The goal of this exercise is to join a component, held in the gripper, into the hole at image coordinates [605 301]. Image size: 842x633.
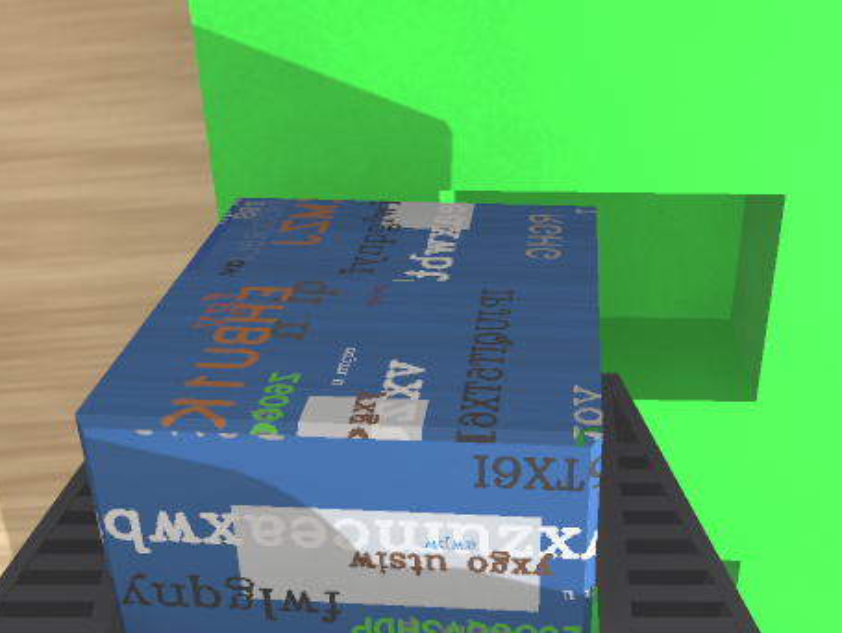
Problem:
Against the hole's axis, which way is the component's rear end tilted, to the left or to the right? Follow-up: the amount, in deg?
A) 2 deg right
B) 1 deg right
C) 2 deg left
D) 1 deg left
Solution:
C

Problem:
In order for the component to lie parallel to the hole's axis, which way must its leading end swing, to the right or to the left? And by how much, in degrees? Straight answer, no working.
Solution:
2 deg left

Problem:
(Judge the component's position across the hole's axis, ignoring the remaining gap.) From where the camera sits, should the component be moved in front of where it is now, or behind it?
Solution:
behind

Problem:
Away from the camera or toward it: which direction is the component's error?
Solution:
Toward the camera.

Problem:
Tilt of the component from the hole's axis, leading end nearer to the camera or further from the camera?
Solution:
further

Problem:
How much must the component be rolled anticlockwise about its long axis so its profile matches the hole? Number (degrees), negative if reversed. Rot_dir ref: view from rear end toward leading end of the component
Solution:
0

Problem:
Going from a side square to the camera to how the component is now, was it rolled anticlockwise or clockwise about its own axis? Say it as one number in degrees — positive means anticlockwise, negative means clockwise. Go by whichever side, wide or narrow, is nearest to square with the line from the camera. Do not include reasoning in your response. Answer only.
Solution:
+16
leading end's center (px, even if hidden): (420, 312)
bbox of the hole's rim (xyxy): [439, 190, 785, 401]
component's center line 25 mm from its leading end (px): (394, 404)
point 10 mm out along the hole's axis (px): (609, 334)
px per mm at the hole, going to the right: 7.0
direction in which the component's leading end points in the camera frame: [0.07, -0.50, 0.86]
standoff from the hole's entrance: 9.2 mm
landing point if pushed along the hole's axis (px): (426, 283)
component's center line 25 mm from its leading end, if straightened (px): (401, 410)
